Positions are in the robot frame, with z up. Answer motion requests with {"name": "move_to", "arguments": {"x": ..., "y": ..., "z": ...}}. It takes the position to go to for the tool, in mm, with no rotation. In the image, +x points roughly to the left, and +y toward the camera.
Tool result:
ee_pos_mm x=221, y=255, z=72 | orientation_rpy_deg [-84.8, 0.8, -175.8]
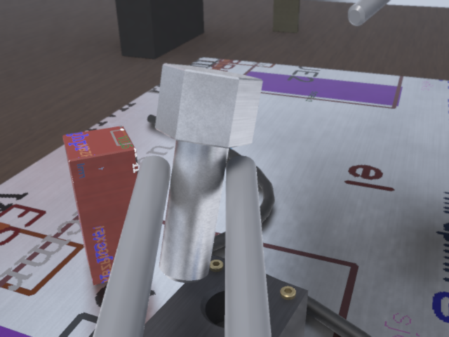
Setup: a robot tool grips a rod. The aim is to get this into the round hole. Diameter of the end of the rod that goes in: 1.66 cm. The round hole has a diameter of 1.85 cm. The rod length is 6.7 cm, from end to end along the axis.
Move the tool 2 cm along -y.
{"name": "move_to", "arguments": {"x": 221, "y": 235, "z": 72}}

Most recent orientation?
[-84.8, 0.8, -175.8]
